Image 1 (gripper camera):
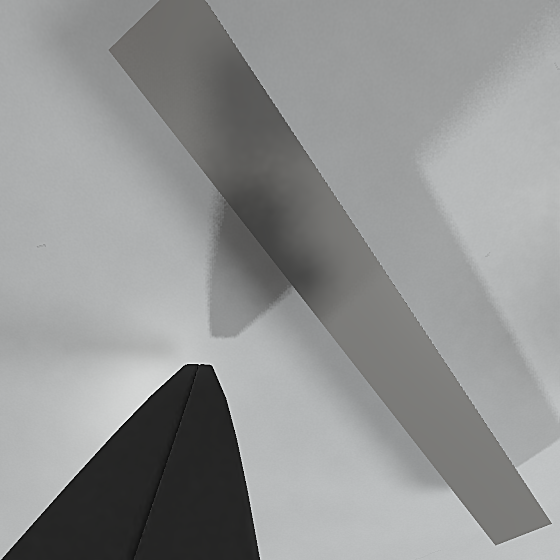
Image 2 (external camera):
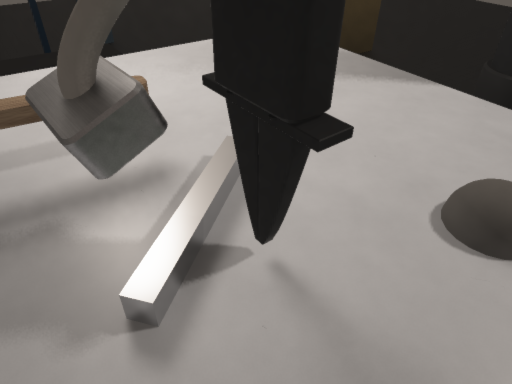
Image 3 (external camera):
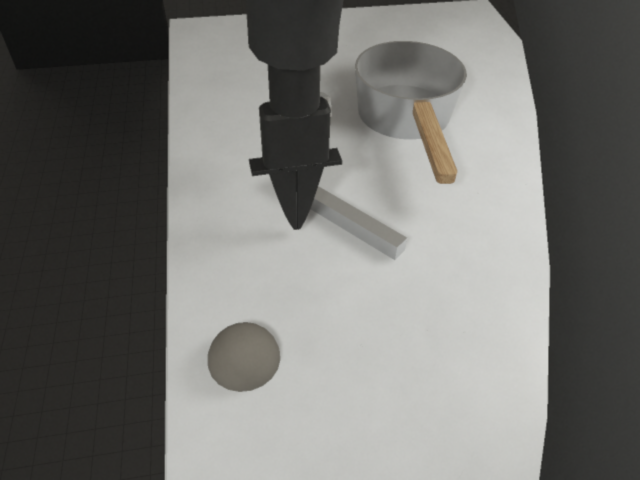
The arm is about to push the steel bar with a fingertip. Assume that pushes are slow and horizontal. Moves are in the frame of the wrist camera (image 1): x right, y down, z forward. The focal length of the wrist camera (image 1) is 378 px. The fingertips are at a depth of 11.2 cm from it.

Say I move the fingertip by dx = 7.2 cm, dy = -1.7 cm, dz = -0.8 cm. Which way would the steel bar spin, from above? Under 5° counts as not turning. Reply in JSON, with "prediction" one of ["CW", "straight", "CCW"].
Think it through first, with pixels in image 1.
The push goes from (200, 373) to (456, 318).
In image 1, it goes mostly right.
The center of mass is at (381, 330).
The push's line passes through the center of mass.
Pushing right, through the center of mass, slides it with almost no turn.
Answer: {"prediction": "straight"}

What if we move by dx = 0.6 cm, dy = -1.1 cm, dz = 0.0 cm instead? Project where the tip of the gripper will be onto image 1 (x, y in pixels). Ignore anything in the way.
(220, 337)

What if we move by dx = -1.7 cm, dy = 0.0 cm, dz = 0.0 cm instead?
(142, 373)
